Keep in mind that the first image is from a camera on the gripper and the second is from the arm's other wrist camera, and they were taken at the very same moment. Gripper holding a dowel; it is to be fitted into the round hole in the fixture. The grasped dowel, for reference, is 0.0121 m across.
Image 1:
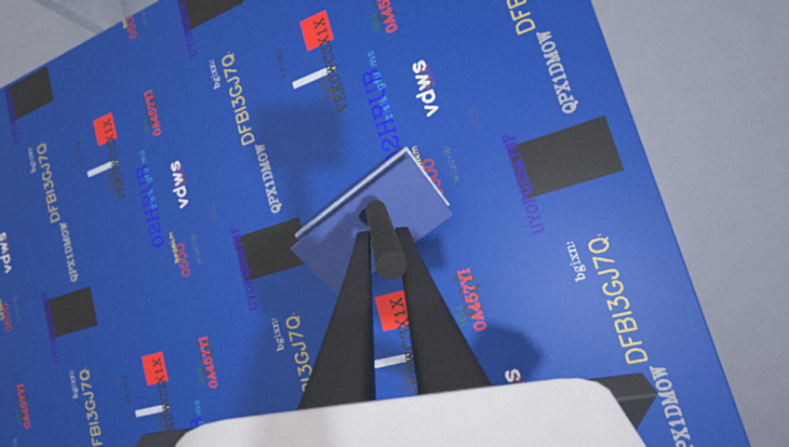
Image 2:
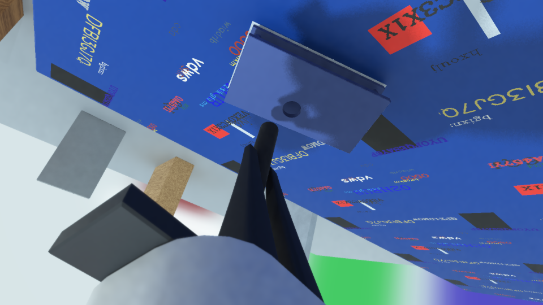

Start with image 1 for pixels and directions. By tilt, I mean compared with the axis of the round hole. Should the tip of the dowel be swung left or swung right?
It should be swung right.
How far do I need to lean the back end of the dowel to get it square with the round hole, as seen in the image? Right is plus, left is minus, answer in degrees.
-4°
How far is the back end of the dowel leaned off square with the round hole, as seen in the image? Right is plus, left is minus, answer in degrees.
4°
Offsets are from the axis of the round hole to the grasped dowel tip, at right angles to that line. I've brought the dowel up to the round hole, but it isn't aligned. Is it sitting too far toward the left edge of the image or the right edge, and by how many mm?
The right edge, 4.3 mm
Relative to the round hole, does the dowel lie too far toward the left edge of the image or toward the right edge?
It lies too far toward the right edge.
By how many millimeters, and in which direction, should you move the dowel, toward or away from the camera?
13.2 mm away from the camera
